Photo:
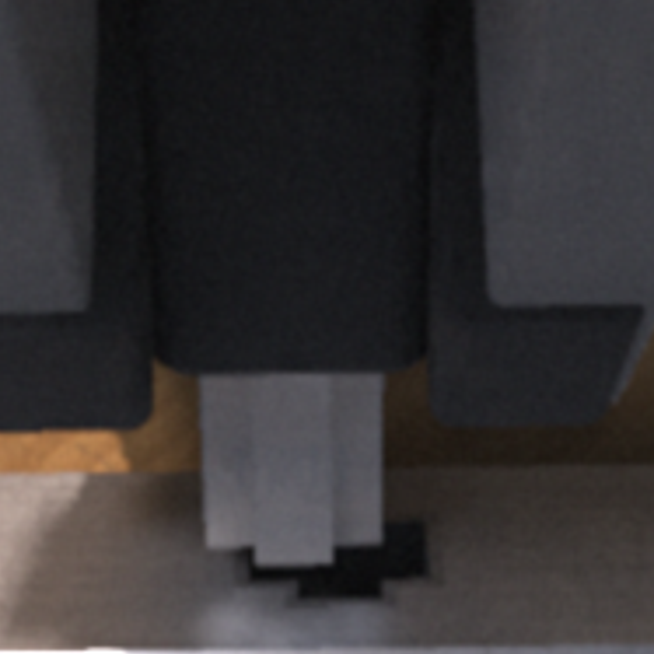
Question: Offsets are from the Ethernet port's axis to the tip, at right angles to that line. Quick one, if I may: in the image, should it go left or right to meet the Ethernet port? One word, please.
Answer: right

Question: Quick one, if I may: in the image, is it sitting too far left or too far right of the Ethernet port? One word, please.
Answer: left

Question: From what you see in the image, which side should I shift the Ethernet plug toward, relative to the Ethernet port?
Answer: The right
